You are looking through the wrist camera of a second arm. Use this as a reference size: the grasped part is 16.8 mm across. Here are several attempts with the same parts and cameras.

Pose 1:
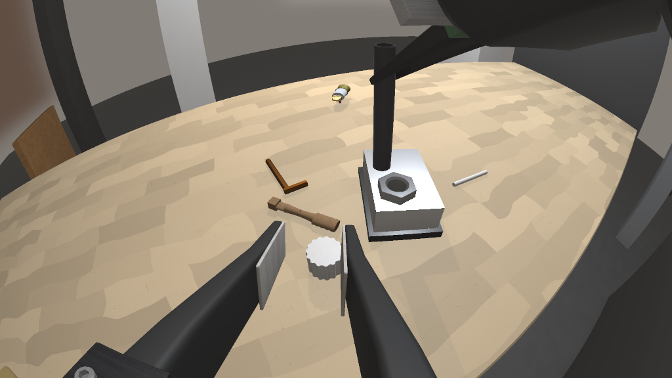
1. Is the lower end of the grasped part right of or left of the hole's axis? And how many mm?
16.3 mm left
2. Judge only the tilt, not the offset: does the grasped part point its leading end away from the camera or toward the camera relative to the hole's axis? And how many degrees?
1 degree away
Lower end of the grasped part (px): (381, 165)
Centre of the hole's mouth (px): (397, 184)

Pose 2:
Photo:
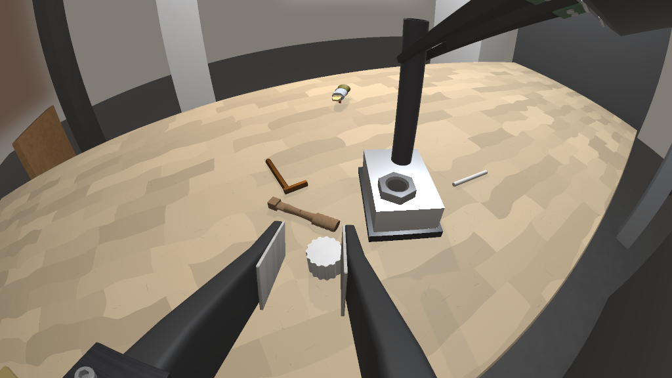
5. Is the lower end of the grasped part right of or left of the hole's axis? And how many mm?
0.0 mm
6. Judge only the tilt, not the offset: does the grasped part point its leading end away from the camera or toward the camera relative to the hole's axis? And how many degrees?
0 degrees
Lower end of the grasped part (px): (401, 159)
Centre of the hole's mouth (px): (397, 184)

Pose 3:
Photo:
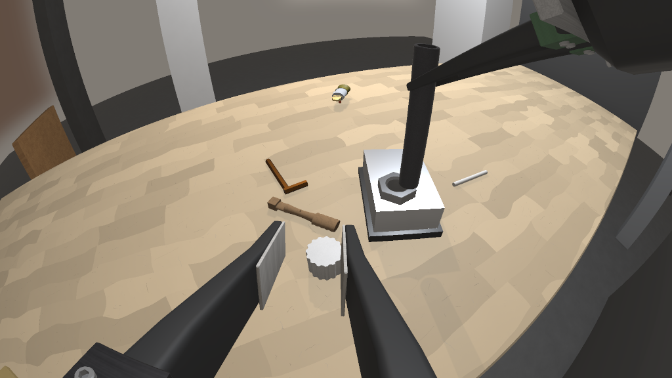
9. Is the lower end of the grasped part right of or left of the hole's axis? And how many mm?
9.2 mm right
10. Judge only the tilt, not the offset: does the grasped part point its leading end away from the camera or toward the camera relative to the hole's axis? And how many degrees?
0 degrees
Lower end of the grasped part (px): (408, 182)
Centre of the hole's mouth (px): (397, 184)

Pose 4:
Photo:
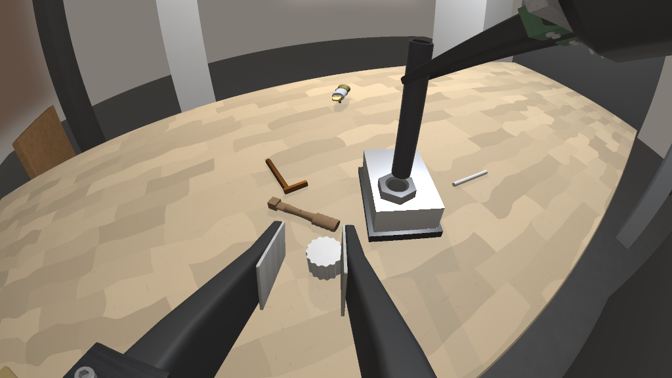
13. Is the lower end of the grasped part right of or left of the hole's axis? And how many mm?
1.5 mm right
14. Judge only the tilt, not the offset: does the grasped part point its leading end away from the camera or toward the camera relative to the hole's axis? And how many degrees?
1 degree away
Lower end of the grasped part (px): (400, 172)
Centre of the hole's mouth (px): (397, 184)
